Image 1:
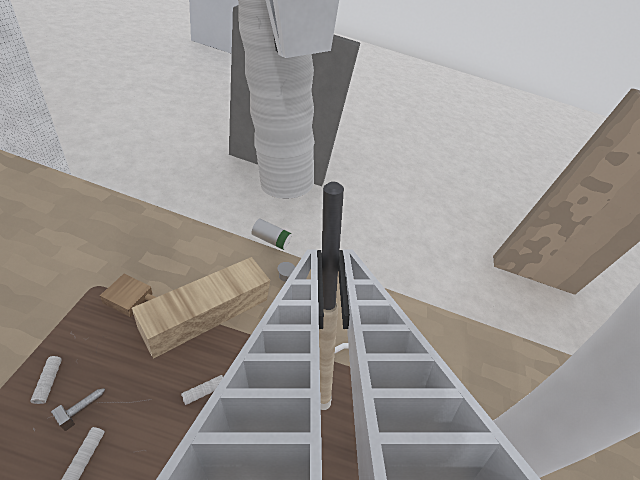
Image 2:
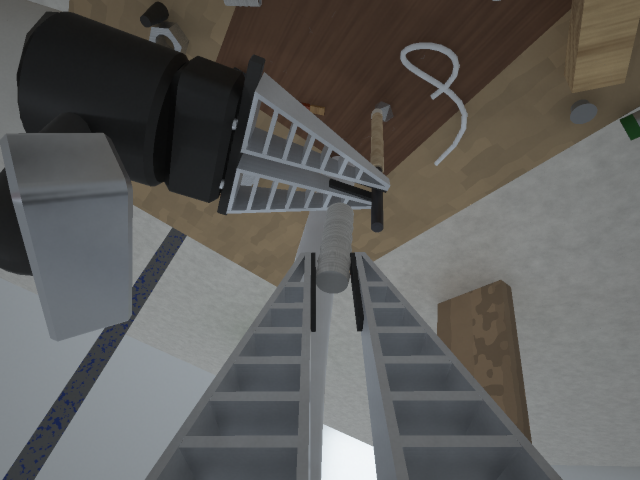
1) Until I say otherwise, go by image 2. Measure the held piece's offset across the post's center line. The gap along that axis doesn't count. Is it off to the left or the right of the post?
left
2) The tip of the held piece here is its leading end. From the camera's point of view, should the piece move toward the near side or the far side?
Toward the far side.
